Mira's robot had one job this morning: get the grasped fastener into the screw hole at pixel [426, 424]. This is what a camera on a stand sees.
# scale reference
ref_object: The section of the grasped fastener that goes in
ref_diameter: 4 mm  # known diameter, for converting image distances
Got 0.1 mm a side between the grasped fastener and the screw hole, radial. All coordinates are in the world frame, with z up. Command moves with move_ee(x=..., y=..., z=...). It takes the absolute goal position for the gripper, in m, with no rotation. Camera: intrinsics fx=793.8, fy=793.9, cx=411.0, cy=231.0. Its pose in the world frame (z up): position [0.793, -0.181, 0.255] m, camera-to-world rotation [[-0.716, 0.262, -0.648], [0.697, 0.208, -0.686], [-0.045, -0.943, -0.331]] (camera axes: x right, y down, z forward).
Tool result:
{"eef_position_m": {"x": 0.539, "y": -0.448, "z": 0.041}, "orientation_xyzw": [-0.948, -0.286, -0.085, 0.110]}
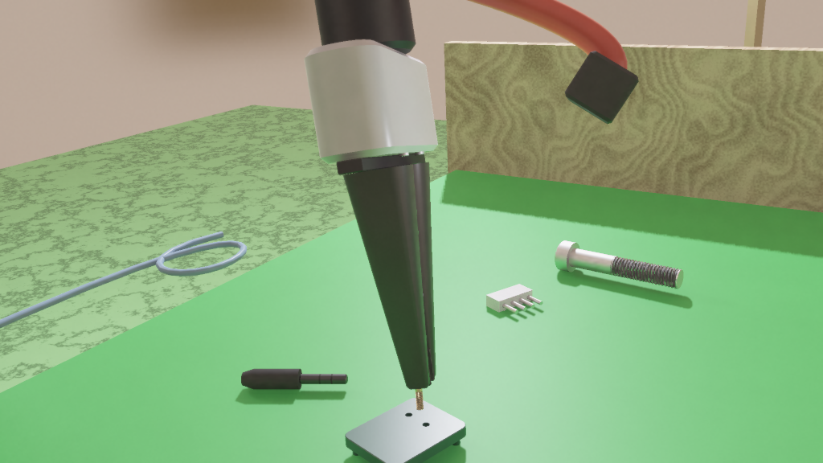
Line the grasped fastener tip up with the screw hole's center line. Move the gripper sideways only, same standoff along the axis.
move_ee(x=0.531, y=-0.453, z=0.041)
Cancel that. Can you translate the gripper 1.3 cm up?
move_ee(x=0.539, y=-0.448, z=0.054)
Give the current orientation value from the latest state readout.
[-0.948, -0.286, -0.085, 0.110]
